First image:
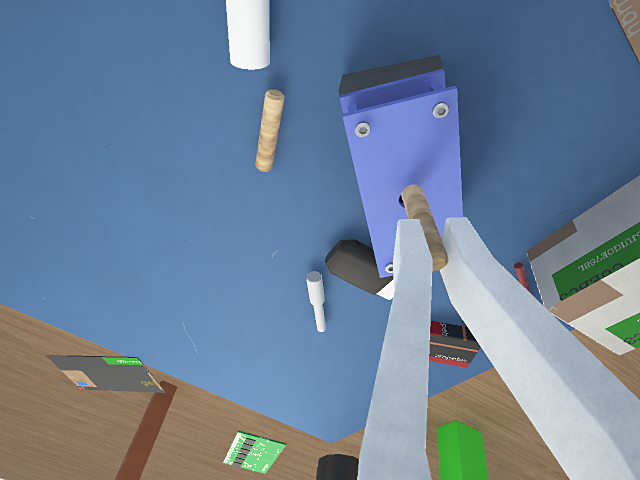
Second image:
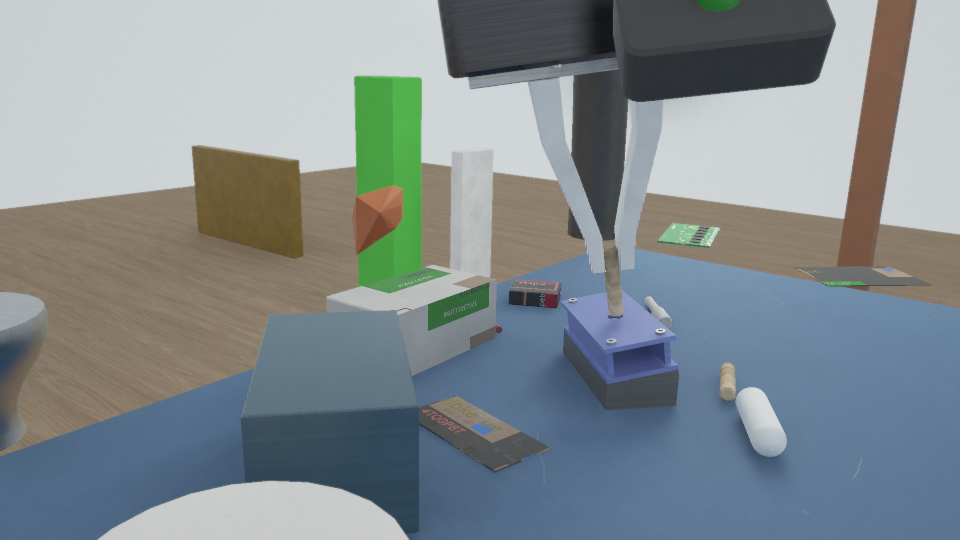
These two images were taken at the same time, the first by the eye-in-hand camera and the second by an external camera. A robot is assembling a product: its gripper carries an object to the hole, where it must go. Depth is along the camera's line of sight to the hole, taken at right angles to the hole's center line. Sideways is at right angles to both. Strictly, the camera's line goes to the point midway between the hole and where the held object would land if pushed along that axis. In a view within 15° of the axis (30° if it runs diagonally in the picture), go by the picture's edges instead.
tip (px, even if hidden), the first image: (411, 191)
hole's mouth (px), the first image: (409, 199)
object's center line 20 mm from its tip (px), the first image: (423, 227)
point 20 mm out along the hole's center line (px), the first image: (420, 233)
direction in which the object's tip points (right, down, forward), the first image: [-0.03, -0.67, 0.74]
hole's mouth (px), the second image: (615, 316)
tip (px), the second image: (616, 315)
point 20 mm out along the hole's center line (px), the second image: (612, 280)
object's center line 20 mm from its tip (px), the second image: (612, 278)
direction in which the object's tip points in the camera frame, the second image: [0.14, 0.95, 0.26]
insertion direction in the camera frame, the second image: [0.14, 0.95, 0.29]
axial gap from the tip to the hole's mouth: 2 mm
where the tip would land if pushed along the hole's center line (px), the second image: (616, 319)
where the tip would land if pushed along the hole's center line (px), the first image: (410, 187)
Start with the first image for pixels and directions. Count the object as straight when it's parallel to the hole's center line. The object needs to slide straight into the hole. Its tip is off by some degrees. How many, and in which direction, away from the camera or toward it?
2 degrees, toward the camera.
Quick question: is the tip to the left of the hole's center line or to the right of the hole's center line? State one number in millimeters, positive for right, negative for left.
2
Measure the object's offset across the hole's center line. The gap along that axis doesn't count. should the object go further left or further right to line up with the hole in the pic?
further left
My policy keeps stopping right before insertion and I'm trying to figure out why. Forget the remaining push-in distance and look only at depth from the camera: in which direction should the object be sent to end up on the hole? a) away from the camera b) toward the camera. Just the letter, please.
a
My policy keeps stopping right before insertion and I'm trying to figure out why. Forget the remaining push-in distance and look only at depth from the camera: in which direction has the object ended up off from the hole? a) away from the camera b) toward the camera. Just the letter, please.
b
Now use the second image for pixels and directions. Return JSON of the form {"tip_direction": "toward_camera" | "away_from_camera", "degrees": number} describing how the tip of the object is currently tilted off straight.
{"tip_direction": "toward_camera", "degrees": 2}
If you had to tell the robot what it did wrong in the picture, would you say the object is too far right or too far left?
I'd say it's too far right.
